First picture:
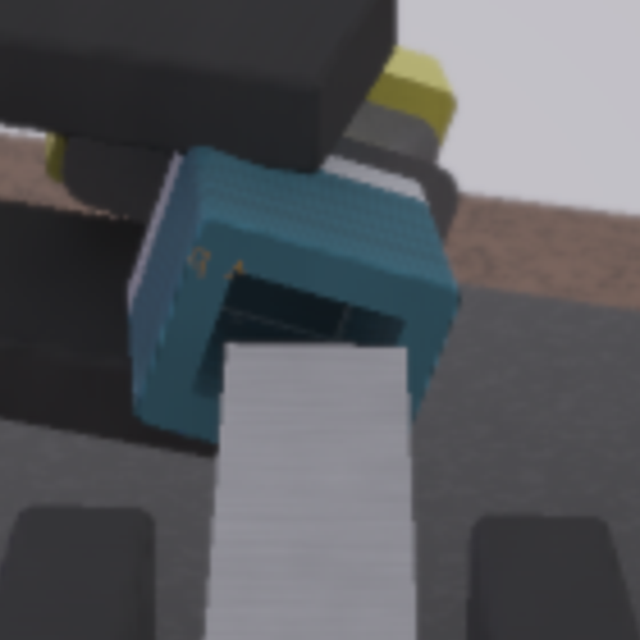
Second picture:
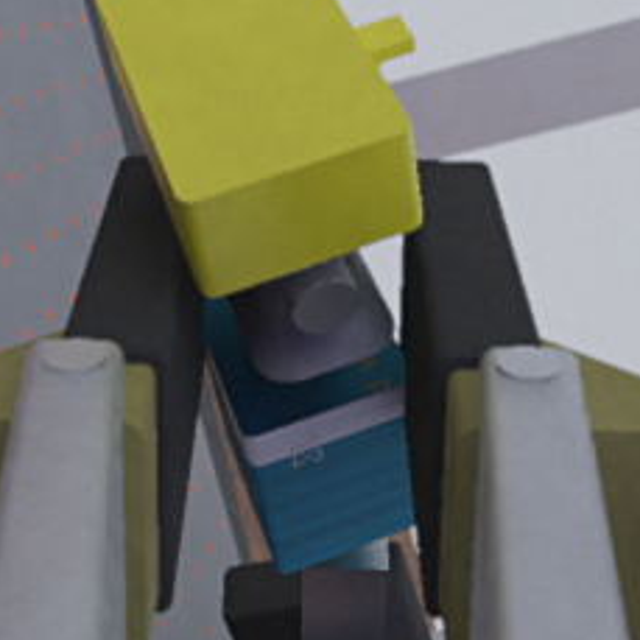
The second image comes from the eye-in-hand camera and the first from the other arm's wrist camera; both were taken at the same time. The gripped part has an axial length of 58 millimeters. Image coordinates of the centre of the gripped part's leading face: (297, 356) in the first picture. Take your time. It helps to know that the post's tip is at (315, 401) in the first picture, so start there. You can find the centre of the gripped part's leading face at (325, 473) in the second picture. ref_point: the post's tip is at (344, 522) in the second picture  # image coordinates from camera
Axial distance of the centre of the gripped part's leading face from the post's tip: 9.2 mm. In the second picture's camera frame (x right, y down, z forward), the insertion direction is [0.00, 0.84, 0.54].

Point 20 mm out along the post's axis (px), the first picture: (318, 254)
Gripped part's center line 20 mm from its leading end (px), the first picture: (276, 253)
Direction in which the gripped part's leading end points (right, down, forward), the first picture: [0.08, 0.41, -0.91]
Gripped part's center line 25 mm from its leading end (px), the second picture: (292, 314)
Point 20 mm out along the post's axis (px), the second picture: (349, 390)
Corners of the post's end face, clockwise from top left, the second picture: (303, 478), (384, 480), (388, 569), (302, 567)
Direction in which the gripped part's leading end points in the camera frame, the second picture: [0.14, 0.77, 0.62]
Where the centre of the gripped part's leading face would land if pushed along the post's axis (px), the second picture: (324, 532)
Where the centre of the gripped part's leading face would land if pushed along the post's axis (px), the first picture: (295, 428)
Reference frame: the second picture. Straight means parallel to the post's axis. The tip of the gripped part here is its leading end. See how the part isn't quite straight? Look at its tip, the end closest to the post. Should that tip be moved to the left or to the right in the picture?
Left
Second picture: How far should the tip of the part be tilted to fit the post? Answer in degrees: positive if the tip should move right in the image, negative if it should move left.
-8.1°
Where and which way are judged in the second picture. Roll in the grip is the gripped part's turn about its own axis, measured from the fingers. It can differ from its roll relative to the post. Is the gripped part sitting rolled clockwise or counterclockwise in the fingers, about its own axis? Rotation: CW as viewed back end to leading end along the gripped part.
Counterclockwise
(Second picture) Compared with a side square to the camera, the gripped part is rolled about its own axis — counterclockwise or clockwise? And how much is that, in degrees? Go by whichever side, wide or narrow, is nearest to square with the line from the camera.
9.3° counterclockwise
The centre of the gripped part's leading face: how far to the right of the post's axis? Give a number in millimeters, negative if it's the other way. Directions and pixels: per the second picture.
-2.2
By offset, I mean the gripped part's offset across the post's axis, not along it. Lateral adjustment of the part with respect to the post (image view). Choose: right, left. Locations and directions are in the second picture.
Right
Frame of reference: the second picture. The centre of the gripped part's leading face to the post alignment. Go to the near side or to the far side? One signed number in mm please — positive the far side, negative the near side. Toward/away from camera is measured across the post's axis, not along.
1.4
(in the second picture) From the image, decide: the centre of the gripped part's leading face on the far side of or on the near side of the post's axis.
Near side
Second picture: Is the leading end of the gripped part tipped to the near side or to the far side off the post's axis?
Far side
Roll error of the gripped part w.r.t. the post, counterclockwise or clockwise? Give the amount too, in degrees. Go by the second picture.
18.7° counterclockwise
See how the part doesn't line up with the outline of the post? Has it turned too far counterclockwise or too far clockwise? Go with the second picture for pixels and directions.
counterclockwise
